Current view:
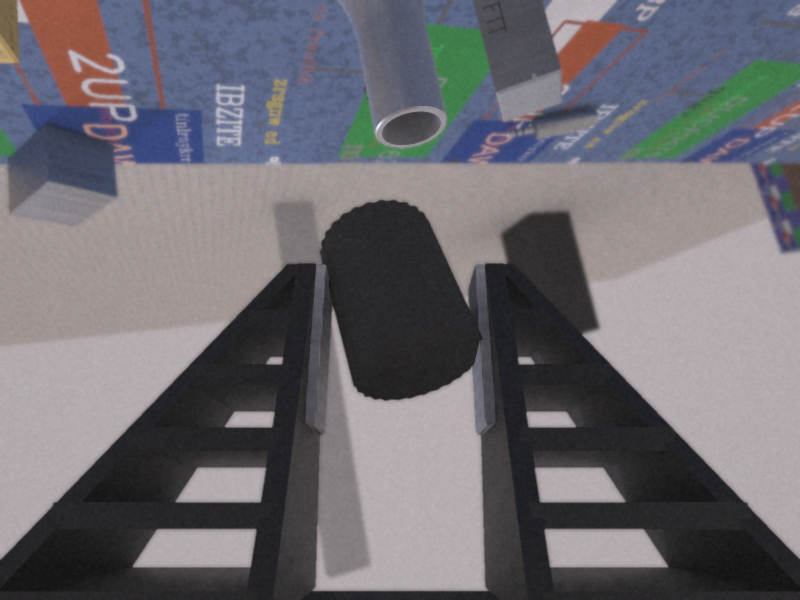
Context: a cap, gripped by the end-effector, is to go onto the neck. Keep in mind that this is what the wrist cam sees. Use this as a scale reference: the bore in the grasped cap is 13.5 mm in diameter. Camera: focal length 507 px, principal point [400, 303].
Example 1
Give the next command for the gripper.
Tilt the cap's rear end 8.1° to the left and 24.4° further from the camera, pivoting on its leading end. Shift the cap 9.4 mm to the right and 4.9 mm nearer to the camera. Then push it straight on.
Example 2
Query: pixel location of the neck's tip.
[411, 129]
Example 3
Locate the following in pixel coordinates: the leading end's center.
[376, 244]
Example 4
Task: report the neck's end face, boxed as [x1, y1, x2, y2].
[375, 107, 447, 148]
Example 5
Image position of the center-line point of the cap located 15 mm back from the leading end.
[401, 313]
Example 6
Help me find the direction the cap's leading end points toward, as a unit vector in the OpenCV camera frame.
[-0.27, -0.77, 0.58]
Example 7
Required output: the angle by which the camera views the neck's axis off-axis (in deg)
60.4
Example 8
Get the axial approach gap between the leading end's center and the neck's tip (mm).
16.7
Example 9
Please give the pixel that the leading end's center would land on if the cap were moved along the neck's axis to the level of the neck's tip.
[360, 154]
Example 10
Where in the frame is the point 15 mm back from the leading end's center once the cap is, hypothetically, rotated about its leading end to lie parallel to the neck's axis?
[392, 331]
